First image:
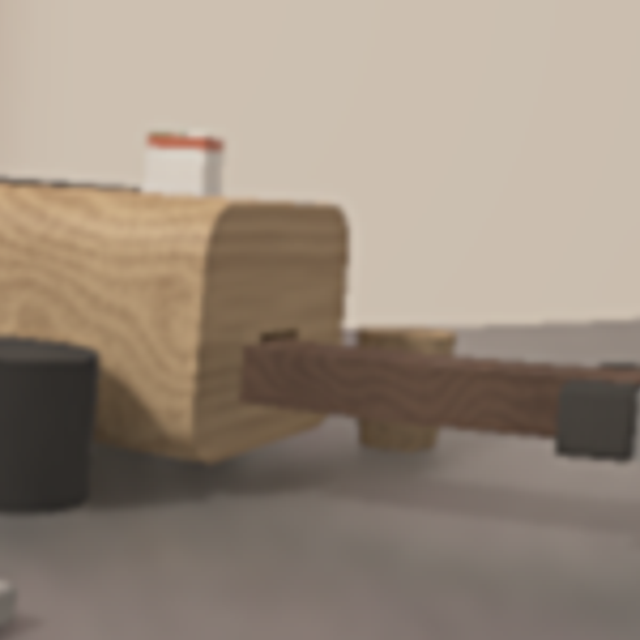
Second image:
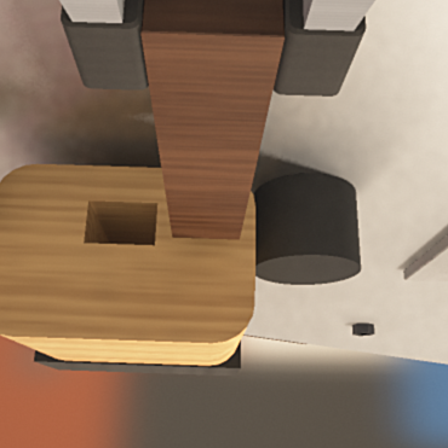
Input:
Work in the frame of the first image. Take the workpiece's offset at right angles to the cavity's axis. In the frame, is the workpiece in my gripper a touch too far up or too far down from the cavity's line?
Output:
down

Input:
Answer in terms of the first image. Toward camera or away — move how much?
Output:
26 mm away from the camera.

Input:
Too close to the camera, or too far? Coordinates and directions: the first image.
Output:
Too close.
